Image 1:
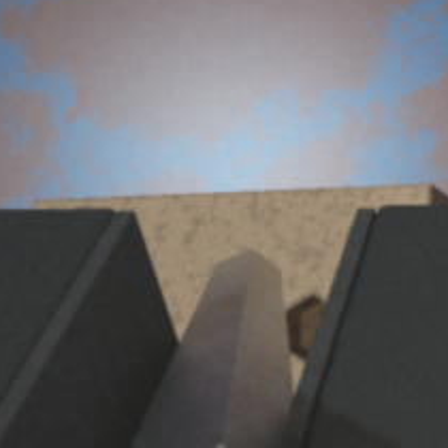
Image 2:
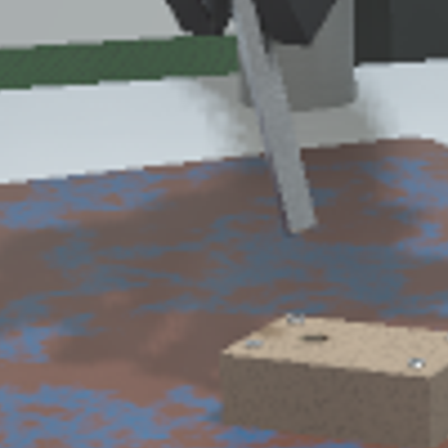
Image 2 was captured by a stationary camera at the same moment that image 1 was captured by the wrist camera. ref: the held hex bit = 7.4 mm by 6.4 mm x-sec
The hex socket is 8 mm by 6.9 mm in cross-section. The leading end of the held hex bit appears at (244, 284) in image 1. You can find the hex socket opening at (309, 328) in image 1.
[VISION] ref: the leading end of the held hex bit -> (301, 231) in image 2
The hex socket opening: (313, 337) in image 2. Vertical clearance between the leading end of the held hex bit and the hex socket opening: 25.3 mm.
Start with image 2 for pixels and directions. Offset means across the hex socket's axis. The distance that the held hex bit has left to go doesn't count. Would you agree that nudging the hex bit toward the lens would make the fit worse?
Yes

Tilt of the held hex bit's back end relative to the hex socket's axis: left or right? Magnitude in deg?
12 deg left

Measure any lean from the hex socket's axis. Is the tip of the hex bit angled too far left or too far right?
Too far right

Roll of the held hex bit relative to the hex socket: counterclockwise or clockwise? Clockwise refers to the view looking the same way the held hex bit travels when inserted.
clockwise

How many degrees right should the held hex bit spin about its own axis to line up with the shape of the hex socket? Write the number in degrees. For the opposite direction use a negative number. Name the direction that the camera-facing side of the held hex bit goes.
9

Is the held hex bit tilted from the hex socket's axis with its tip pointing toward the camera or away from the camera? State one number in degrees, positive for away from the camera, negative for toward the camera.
-16
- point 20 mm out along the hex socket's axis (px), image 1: (256, 329)
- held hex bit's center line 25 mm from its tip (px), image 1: (238, 318)
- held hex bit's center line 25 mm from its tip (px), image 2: (274, 121)
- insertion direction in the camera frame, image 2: [0.01, 0.97, 0.24]
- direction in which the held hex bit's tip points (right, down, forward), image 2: [0.23, 0.97, -0.02]
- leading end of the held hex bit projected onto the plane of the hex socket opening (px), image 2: (304, 342)
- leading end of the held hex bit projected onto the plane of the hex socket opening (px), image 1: (312, 290)
